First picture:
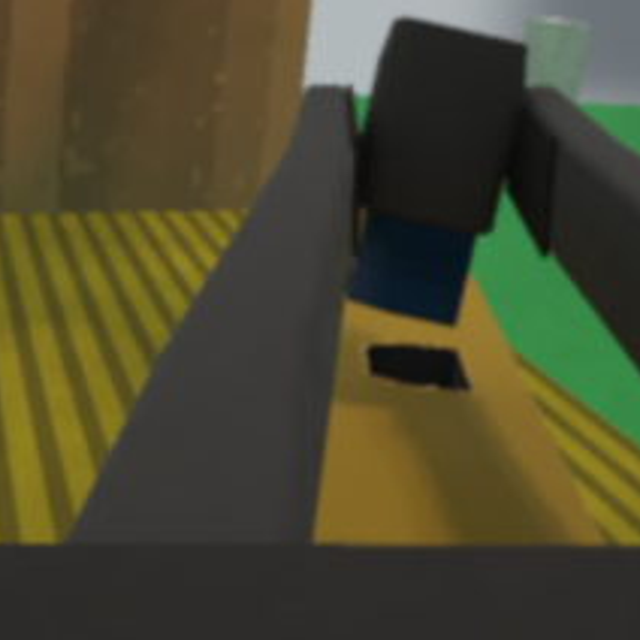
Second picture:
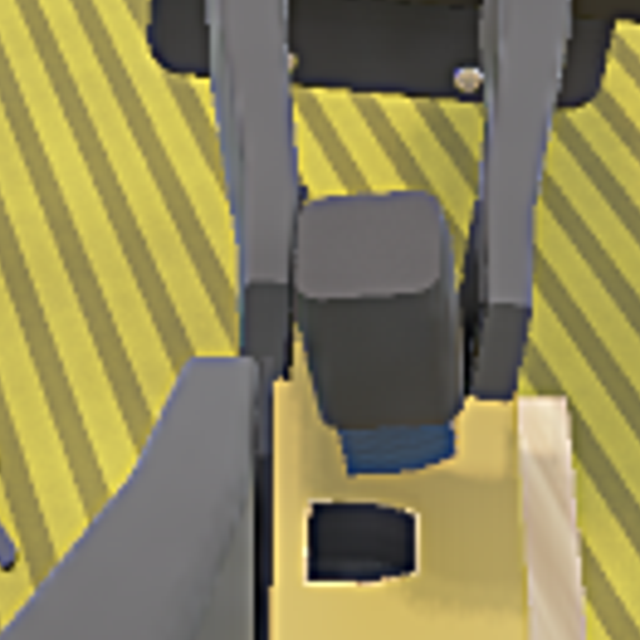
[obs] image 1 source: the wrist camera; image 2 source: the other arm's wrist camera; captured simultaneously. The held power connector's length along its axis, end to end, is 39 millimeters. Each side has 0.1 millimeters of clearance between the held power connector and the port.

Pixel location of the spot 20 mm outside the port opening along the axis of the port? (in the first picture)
[432, 238]
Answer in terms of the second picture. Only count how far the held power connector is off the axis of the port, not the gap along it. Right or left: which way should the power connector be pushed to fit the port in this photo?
It should be pushed to the left.
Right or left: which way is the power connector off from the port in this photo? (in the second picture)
It's off to the right.
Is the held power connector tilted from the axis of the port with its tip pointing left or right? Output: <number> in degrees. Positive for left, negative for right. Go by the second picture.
-7
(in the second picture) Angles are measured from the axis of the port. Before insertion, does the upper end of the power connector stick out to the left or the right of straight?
left
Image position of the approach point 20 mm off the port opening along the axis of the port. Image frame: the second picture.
[361, 444]
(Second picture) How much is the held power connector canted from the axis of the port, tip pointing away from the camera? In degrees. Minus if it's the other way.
7
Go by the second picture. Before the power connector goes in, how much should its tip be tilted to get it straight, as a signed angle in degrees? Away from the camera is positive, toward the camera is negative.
-7°
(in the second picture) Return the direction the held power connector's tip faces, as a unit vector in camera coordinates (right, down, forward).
[0.15, 0.63, 0.76]
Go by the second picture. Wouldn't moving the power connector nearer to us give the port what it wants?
Yes
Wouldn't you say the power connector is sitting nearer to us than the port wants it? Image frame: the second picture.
No
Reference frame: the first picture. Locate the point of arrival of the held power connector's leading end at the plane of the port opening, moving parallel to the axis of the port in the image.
[384, 389]
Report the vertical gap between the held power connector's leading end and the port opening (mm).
13
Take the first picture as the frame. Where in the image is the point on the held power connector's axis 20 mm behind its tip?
[427, 164]
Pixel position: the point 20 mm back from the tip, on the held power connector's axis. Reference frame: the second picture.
[386, 341]
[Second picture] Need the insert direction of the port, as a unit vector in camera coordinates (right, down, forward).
[0.03, 0.72, 0.69]
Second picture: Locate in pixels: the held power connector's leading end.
[402, 431]
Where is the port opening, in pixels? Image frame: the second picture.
[361, 541]
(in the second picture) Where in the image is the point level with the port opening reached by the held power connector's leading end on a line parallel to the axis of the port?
[401, 493]
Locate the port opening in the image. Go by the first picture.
[415, 364]
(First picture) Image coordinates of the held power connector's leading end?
[395, 303]
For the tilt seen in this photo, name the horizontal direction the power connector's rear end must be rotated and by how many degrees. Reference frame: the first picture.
Left, 6°
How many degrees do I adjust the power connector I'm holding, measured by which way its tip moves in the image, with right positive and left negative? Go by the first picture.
6°
